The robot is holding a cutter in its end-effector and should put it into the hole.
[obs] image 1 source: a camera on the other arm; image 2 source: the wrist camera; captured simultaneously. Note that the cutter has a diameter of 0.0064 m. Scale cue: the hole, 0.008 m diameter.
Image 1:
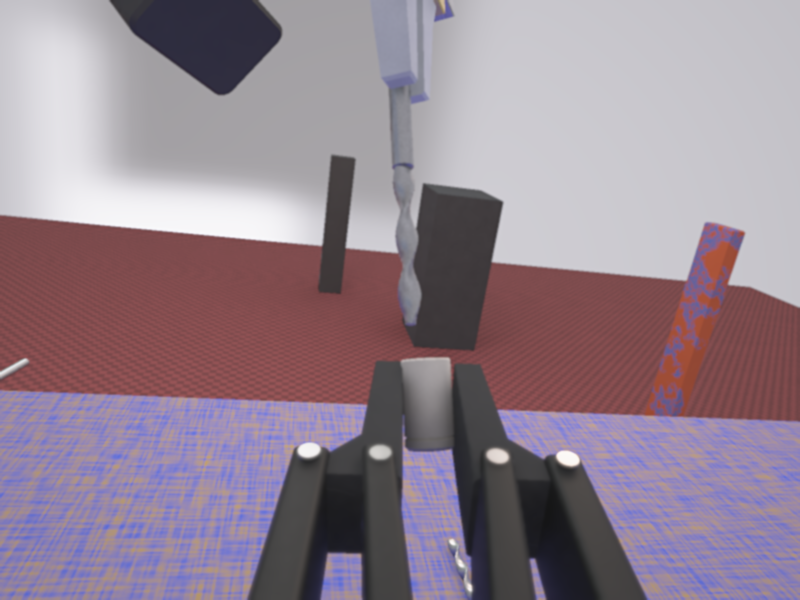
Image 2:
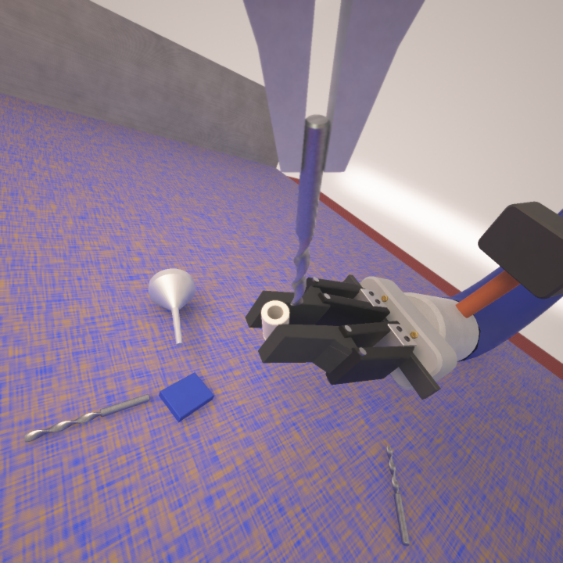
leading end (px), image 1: [410, 324]
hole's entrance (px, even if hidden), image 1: [425, 359]
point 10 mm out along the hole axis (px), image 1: [423, 324]
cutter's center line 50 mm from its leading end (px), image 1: [402, 151]
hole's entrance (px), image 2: [275, 311]
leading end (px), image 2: [296, 302]
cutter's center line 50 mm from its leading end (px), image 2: [306, 220]
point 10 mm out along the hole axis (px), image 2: [275, 301]
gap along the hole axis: 9.3 mm
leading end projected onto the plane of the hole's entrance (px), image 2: [295, 312]
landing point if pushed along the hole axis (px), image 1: [412, 358]

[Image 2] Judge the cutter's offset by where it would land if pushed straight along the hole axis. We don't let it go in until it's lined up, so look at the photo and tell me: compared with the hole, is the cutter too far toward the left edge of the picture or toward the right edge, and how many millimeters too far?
Toward the right edge, 10.0 mm

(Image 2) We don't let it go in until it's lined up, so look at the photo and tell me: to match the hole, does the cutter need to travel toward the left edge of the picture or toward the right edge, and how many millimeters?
Toward the left edge, 10.0 mm

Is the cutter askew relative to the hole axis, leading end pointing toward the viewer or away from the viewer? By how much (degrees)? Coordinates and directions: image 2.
0 deg

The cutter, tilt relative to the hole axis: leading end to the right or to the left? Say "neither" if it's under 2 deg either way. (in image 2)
neither

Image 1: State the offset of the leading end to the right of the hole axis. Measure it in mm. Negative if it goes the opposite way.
-3.5
